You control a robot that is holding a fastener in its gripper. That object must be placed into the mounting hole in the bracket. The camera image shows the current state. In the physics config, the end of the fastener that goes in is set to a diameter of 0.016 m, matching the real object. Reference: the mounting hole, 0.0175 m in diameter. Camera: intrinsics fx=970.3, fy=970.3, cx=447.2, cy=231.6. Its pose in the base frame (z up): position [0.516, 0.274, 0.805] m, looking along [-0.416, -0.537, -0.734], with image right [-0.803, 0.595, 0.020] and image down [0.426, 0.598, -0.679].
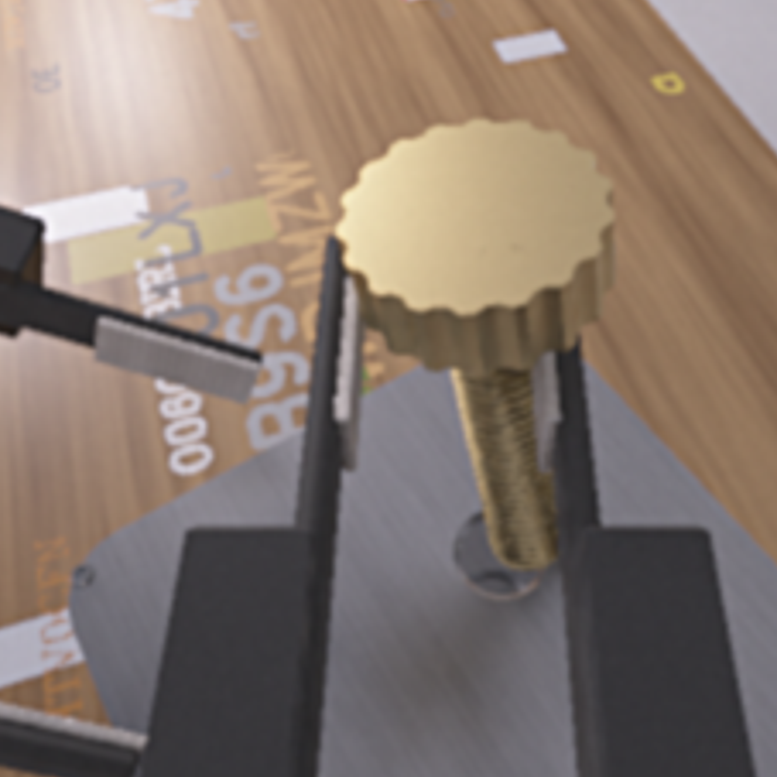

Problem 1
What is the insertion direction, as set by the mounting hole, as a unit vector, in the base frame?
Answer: [0.00, 0.00, -1.00]
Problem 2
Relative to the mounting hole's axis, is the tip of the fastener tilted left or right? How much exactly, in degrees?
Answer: 9° right
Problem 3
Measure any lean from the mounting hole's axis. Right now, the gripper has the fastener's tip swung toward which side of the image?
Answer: Right
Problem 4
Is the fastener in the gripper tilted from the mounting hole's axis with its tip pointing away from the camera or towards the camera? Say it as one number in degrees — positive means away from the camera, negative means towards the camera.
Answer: -1
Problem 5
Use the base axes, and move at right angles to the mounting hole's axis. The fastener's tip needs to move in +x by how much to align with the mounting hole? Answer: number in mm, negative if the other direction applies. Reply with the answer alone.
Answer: 5.2
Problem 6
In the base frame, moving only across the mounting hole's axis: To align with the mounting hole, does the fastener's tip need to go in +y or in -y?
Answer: -y
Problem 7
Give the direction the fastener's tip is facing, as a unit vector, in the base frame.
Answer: [-0.10, 0.12, -0.99]
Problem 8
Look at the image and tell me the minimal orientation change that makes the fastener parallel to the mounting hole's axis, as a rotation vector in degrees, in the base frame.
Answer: [-7, -6, 0]
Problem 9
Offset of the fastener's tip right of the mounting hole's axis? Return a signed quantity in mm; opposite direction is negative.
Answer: 4.9
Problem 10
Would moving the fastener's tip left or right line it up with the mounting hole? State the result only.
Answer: left
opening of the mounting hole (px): [500, 551]
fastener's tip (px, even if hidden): [527, 536]
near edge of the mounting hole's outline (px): [494, 592]
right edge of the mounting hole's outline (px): [542, 559]
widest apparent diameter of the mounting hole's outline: 85 px
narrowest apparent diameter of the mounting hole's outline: 79 px
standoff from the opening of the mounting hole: 3.9 mm
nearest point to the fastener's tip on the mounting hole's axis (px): [501, 543]
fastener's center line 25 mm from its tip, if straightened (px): [538, 476]
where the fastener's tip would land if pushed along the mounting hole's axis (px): [526, 545]
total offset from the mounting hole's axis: 5.5 mm
